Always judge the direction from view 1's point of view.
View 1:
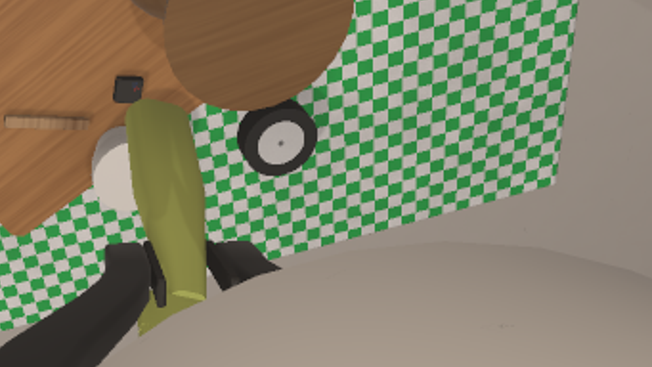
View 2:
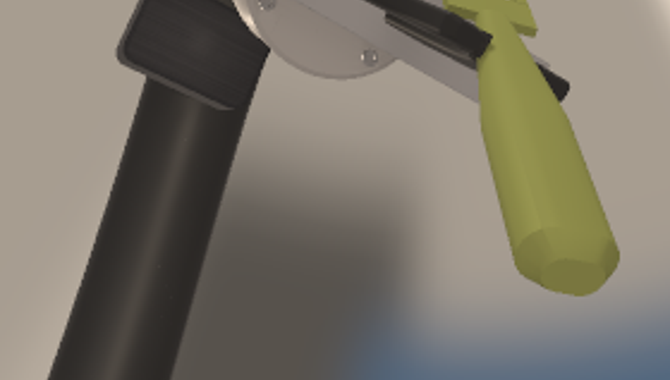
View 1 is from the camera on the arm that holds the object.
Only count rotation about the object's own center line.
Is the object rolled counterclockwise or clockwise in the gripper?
Clockwise
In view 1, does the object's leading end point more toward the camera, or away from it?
Away
